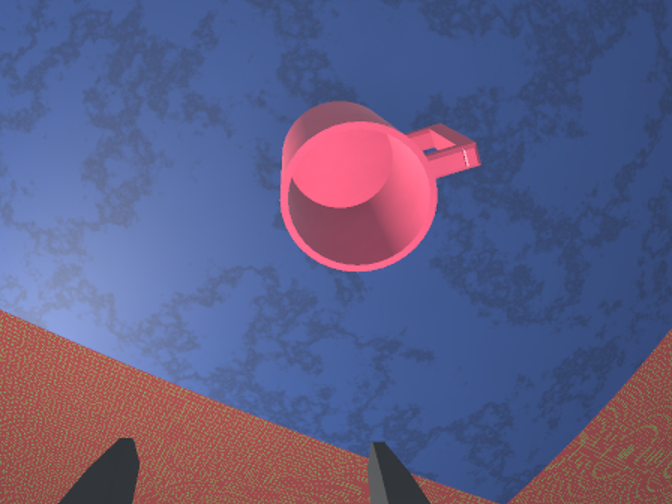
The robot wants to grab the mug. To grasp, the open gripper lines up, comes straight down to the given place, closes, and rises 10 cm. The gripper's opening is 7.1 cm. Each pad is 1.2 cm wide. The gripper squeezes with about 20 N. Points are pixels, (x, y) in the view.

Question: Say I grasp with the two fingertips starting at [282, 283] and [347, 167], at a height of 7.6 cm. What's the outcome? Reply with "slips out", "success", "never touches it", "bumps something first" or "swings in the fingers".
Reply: success
